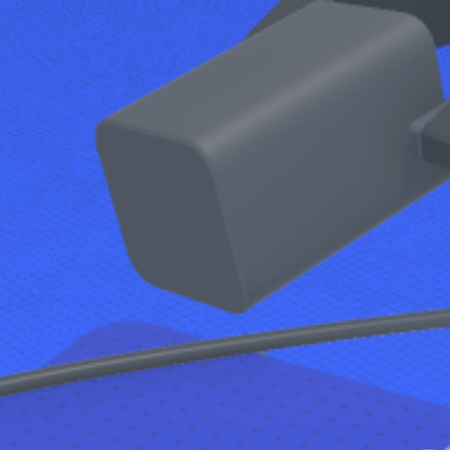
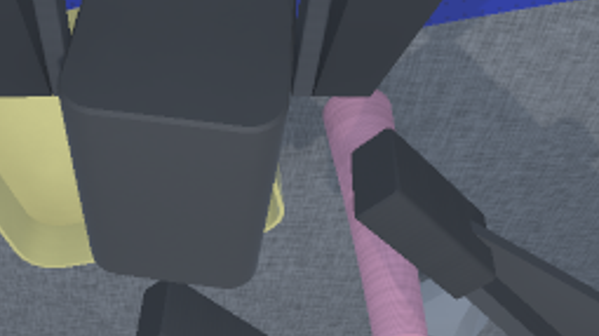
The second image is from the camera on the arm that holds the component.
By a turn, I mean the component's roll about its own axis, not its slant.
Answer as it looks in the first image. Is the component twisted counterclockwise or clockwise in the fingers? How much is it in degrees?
counterclockwise, 8°
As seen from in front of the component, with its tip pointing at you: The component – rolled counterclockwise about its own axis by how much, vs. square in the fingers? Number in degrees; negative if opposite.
8
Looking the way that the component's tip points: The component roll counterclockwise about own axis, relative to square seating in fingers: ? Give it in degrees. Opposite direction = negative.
-8
